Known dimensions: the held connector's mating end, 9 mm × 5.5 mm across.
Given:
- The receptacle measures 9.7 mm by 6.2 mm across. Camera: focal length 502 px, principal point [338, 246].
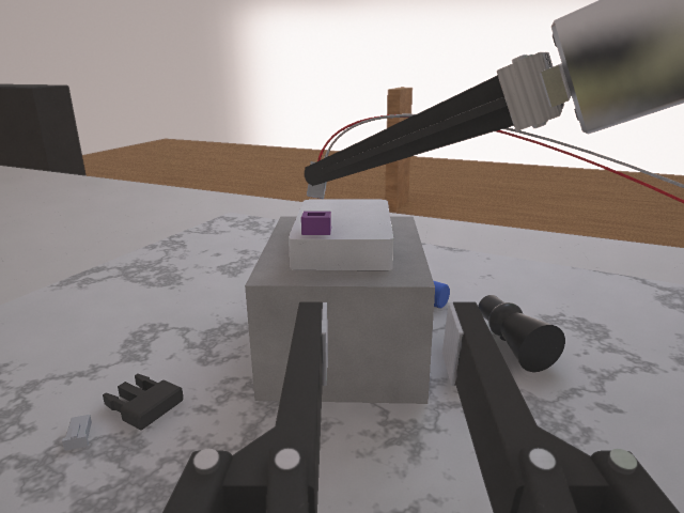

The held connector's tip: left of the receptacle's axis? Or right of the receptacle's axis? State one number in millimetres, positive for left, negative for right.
0
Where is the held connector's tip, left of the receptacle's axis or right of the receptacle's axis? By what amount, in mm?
0 mm
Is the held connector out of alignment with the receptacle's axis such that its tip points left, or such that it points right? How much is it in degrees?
left, 11.9°
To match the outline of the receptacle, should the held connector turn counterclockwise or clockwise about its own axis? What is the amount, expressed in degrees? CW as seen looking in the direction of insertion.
Hard to tell from this view: probably between 8.0° clockwise and 22.0° counterclockwise. I'd look again from closer, or from another side.
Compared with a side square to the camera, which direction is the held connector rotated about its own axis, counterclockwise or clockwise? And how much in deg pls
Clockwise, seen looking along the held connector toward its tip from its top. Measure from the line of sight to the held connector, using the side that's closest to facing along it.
Hard to tell from this view: probably between 12.0° clockwise and 18.0° counterclockwise. I'd look again from closer, or from another side.
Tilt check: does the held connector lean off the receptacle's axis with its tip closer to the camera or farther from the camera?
closer
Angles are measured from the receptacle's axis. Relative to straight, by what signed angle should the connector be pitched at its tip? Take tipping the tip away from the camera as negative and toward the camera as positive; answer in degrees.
-19.8°
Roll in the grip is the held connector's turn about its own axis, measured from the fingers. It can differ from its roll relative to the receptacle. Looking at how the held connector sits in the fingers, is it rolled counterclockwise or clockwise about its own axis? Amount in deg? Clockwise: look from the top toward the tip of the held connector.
Hard to tell from this view: probably between 4.0° clockwise and 26.0° counterclockwise. I'd look again from closer, or from another side.
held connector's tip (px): [315, 197]
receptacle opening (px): [316, 214]
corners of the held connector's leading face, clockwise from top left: [306, 195], [322, 198], [323, 199], [307, 196]
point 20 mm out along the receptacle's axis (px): [315, 177]
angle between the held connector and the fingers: 67.1°
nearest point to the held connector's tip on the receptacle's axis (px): [315, 195]
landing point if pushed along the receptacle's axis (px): [315, 215]
